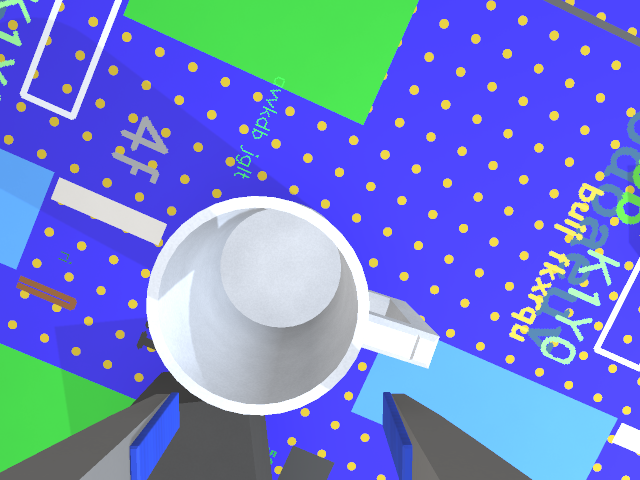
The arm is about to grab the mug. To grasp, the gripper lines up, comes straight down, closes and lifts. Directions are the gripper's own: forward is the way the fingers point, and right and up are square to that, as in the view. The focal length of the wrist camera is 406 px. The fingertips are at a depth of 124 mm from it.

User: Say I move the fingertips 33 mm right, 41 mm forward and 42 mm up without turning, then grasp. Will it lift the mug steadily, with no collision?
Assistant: Yes.

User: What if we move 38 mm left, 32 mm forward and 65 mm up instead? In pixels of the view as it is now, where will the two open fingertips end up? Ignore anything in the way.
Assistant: (100, 196) and (268, 197)

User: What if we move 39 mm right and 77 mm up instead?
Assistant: (308, 152) and (519, 153)

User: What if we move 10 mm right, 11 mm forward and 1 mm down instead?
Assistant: (219, 395) and (405, 394)
